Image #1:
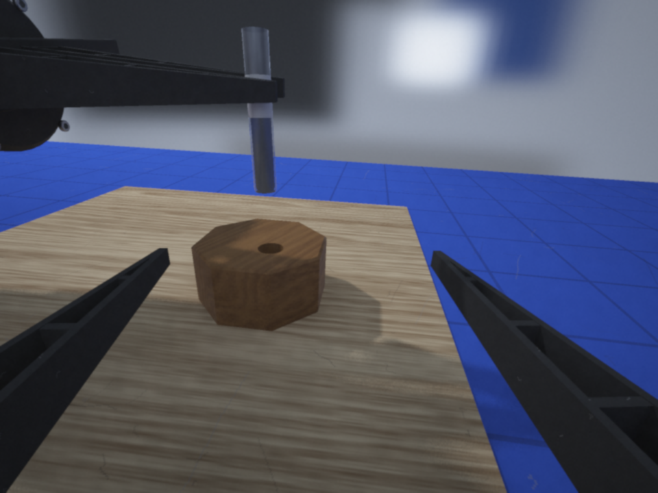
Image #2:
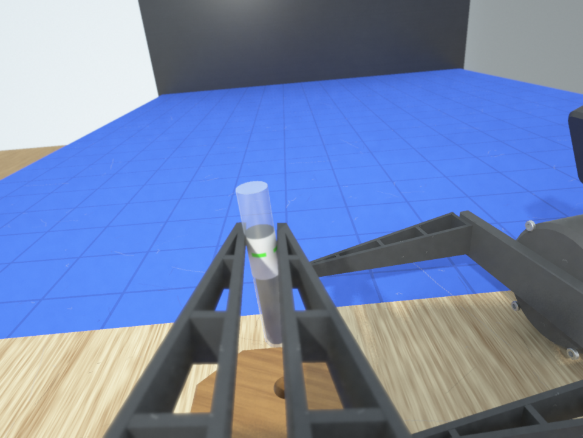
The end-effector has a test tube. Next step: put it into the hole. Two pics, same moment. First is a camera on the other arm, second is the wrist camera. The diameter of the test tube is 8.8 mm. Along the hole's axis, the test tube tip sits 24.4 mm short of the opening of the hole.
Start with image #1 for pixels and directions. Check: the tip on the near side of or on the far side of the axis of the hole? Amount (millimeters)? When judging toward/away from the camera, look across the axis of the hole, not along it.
1.9 mm to the far side
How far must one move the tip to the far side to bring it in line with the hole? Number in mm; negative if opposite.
-1.9
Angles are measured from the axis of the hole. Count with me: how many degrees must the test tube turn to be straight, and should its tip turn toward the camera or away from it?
3 degrees, away from the camera.
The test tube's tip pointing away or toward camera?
toward
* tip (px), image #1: [265, 191]
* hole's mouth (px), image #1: [270, 248]
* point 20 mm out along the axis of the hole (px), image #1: [269, 203]
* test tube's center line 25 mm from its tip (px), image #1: [261, 125]
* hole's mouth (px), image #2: [288, 386]
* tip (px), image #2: [278, 338]
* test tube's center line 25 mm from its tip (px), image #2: [267, 277]
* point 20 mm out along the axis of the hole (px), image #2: [283, 344]
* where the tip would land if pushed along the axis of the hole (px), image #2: [284, 391]
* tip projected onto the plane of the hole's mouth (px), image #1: [267, 246]
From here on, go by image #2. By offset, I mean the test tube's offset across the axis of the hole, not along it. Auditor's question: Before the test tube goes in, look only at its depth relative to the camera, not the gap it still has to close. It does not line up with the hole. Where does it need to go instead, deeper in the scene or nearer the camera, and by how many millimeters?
Deeper in the scene, 1.6 mm
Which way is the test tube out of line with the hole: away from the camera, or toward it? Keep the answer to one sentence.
It is out of line toward the camera.
